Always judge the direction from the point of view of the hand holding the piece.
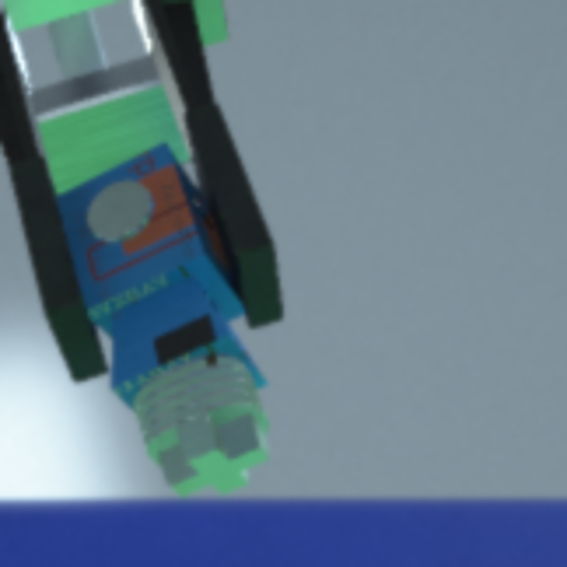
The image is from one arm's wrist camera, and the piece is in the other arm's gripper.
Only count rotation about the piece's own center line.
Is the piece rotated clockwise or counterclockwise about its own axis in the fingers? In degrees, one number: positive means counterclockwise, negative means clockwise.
-14.5
